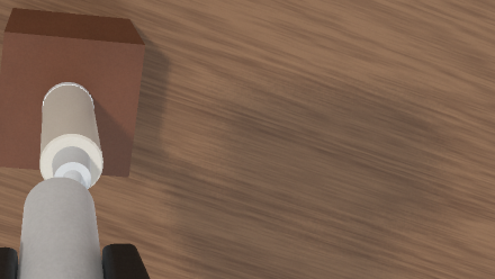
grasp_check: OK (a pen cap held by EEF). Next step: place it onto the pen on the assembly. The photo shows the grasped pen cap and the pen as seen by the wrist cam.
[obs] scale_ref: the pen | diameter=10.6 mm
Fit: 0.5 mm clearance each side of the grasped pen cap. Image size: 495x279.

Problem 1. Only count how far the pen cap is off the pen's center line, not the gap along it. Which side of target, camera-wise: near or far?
Near.
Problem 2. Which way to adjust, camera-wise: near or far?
Far.
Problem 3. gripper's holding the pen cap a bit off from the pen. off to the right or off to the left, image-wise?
to the left
